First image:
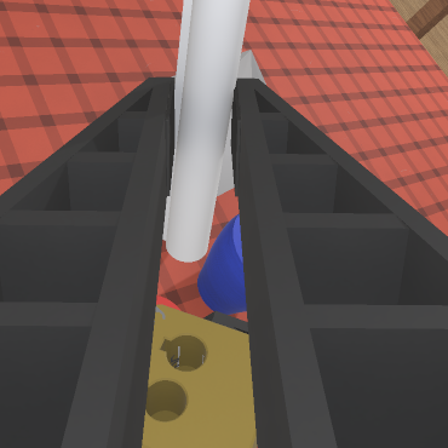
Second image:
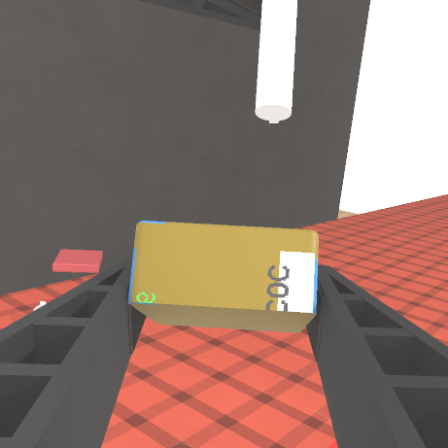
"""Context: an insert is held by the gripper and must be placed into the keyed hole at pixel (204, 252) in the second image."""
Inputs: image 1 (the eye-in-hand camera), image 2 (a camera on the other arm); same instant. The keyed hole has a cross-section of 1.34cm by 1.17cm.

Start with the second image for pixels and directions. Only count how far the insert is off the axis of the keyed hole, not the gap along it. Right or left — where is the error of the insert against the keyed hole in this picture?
Right
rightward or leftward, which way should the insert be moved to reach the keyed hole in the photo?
leftward
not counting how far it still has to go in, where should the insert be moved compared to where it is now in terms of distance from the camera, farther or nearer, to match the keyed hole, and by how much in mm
nearer, 0.8 mm
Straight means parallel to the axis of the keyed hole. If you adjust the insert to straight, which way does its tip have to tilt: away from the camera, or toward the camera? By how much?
Toward the camera, 4 degrees
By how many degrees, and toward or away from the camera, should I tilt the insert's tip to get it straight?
4 degrees, toward the camera.
